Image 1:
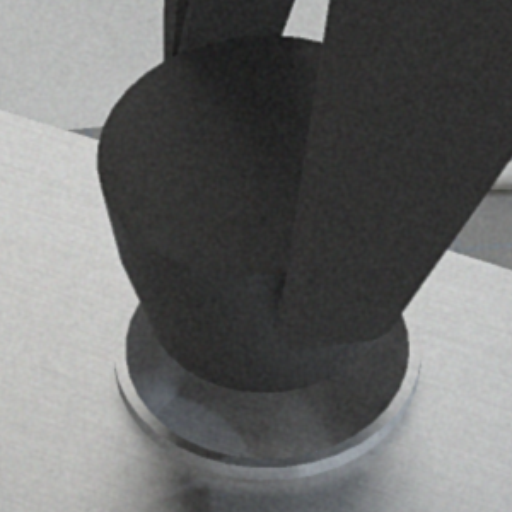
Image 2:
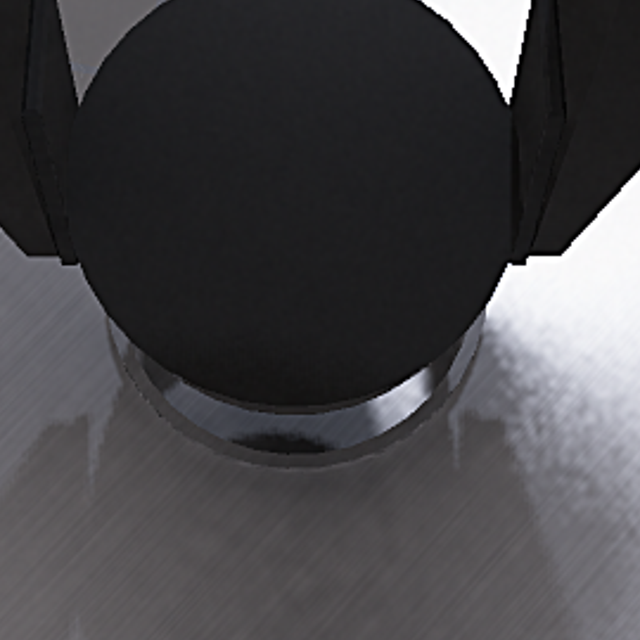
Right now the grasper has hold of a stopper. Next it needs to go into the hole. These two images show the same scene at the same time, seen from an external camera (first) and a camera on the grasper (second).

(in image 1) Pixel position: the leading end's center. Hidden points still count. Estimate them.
(268, 296)

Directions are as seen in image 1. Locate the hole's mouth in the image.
(267, 345)

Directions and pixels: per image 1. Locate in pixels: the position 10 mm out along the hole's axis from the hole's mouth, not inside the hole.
(266, 288)

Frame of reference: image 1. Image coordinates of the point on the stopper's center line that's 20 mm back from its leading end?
(261, 175)

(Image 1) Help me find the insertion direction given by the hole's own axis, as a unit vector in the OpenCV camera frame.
[0.02, 0.60, 0.80]

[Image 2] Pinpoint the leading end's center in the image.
(293, 251)

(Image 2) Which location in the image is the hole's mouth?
(296, 277)

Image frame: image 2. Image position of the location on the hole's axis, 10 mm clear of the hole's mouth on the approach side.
(295, 248)

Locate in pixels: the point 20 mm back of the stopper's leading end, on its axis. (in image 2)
(294, 192)

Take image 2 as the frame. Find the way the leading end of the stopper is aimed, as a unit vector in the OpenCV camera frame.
[0.00, 0.22, 0.98]

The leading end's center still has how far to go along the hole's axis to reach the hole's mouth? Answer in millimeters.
8 mm

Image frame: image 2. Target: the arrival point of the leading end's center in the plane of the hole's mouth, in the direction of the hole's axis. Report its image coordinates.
(294, 275)

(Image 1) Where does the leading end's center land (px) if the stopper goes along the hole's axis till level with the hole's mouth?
(268, 343)

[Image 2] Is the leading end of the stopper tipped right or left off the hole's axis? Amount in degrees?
Left, 1°

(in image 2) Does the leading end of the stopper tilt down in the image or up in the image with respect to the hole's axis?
Up

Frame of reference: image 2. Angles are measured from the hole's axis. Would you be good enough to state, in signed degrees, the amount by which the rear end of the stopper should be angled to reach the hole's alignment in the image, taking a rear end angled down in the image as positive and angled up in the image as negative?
-2°

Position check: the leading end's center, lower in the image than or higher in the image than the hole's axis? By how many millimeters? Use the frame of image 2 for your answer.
0 mm
